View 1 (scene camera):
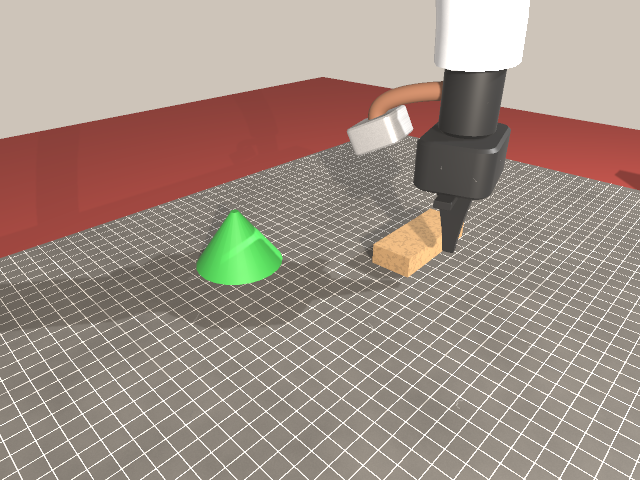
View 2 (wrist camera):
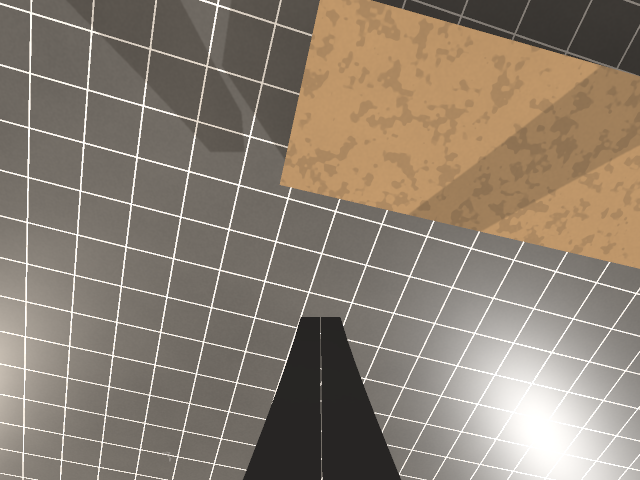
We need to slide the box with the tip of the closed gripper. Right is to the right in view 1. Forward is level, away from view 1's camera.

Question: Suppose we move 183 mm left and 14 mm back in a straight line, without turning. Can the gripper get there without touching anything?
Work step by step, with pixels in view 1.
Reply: Path of the gripper's tip: [448, 250] to [235, 260]
Height above the table: 33 mm to 33 mm
Nothing is in the way.
Answer: Yes.
